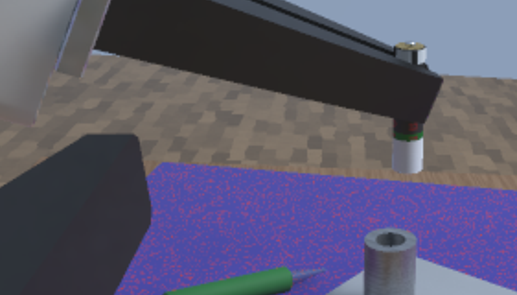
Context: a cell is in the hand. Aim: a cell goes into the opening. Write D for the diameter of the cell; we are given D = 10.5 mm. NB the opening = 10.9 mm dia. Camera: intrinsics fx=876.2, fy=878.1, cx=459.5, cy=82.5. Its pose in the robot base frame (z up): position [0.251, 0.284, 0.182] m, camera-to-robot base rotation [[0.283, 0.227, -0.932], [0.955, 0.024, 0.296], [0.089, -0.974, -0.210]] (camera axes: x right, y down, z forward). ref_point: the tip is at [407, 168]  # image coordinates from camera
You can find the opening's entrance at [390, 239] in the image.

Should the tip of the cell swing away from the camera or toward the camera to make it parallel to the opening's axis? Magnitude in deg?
1 deg toward
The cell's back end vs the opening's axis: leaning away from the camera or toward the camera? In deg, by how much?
1 deg toward
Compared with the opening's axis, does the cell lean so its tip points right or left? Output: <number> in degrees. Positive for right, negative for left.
0
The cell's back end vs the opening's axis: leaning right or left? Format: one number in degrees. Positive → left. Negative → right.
0
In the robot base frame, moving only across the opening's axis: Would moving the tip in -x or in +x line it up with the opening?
-x
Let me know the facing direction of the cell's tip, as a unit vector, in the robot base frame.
[-0.07, 0.07, -0.99]
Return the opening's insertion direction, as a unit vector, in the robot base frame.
[-0.06, 0.06, -1.00]
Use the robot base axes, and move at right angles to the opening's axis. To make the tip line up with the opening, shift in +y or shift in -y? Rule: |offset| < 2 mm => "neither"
-y
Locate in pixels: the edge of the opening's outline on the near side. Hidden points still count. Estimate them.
[390, 246]
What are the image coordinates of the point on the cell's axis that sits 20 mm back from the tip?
[408, 114]
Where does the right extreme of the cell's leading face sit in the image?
[421, 168]
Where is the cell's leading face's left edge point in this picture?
[392, 168]
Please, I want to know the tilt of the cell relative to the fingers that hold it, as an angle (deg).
68
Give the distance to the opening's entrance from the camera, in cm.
31.8 cm
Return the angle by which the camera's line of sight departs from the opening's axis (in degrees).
63
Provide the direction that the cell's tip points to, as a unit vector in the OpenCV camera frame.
[-0.04, 0.95, 0.30]
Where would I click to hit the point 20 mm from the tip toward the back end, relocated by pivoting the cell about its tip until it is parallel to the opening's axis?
[408, 113]
